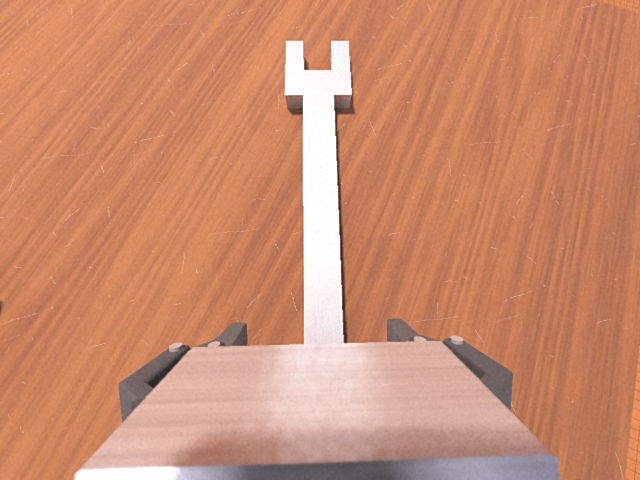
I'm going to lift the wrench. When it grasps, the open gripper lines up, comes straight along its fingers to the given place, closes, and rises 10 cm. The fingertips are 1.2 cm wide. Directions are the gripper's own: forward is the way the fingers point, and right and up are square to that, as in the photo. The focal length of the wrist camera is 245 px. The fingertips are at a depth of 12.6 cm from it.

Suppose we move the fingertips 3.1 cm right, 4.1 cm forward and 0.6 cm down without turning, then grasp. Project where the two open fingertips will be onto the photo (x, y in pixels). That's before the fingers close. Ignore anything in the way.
[310, 311] and [415, 309]

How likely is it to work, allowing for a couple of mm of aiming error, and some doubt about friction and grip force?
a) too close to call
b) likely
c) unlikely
c

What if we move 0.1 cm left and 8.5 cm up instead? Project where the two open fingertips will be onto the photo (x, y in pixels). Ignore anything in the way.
[237, 162] and [387, 160]
